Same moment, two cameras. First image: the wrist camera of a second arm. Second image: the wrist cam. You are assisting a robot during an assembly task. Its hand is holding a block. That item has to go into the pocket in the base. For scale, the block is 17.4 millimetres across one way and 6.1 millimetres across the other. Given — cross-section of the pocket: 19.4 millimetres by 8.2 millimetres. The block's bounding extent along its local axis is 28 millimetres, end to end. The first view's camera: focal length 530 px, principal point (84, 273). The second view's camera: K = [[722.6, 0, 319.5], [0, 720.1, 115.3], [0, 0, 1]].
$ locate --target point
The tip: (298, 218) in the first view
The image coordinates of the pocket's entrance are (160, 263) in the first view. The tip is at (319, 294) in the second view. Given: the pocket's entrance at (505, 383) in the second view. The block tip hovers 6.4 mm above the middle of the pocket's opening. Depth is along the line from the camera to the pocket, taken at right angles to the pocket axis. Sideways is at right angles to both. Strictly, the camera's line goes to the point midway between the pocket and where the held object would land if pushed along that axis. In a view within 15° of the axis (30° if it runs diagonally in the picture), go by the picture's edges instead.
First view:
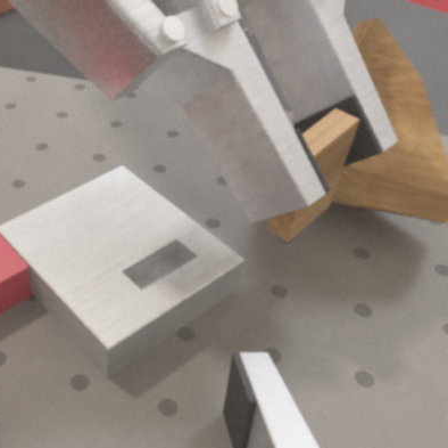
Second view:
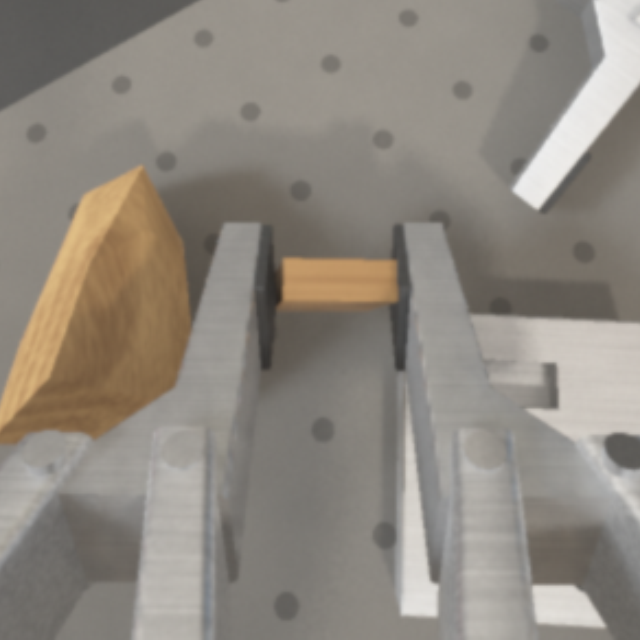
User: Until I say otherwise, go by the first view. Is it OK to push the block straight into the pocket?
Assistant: No. Tilt the block's rear end 4° right and 7° away from the camera, pivoting on its tip. Turn it 3° clockwise, as seen from its rear end. Shift the block 31 mm left and 22 mm toward the camera. Then guide it straight in.
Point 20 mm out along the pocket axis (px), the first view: (168, 205)
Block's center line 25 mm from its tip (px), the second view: (338, 281)
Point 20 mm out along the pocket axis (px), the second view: (533, 387)
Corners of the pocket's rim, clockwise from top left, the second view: (453, 357), (557, 362), (559, 409), (453, 404)
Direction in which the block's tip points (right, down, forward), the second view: [-0.12, 0.31, 0.94]
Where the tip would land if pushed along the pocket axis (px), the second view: (319, 296)
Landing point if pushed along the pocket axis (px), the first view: (291, 235)
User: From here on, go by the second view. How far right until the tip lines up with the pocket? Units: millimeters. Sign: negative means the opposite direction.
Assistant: +35
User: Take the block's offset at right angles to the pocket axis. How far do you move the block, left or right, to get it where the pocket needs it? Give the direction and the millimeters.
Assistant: 35 mm right
